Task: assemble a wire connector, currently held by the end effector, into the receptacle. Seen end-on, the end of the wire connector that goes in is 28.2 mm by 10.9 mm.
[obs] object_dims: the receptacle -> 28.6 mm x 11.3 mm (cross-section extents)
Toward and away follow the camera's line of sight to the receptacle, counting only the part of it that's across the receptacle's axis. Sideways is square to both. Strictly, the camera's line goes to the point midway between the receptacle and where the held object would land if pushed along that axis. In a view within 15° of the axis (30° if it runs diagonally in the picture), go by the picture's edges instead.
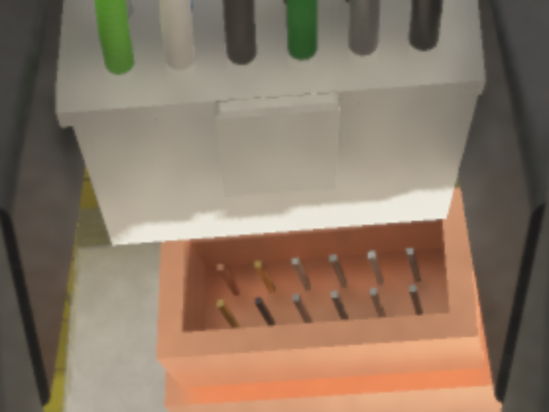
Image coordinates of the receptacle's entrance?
[312, 272]
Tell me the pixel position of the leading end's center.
[274, 174]
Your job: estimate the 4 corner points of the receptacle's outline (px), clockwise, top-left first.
[184, 234], [441, 212], [449, 312], [181, 332]
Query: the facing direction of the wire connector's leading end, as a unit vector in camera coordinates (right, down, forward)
[0.02, 0.48, 0.88]
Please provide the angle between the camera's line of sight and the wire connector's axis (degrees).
25 deg
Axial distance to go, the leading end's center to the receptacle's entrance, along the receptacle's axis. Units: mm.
29.4 mm
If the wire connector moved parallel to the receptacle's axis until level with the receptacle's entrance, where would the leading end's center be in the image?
[328, 294]
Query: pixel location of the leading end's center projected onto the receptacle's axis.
[255, 149]
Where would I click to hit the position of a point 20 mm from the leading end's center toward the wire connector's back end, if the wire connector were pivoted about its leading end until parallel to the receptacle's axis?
[221, 56]
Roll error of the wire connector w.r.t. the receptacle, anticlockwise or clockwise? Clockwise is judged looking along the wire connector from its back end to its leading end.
Anticlockwise
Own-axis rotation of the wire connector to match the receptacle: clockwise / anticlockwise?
Clockwise
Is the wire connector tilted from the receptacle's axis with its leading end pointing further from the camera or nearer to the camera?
Further
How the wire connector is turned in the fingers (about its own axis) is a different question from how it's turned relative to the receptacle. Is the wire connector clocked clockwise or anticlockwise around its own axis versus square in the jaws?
Anticlockwise
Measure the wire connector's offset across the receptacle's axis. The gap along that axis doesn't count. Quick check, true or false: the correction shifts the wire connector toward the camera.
False
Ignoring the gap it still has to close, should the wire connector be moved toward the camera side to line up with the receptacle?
No
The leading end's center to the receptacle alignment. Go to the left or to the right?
Left
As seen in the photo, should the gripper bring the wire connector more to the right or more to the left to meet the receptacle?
It should bring it more to the left.
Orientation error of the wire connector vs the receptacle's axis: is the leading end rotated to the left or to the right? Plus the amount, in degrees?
Left, 9 deg
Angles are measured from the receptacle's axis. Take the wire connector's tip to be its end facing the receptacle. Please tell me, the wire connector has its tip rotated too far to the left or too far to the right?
Too far to the left.
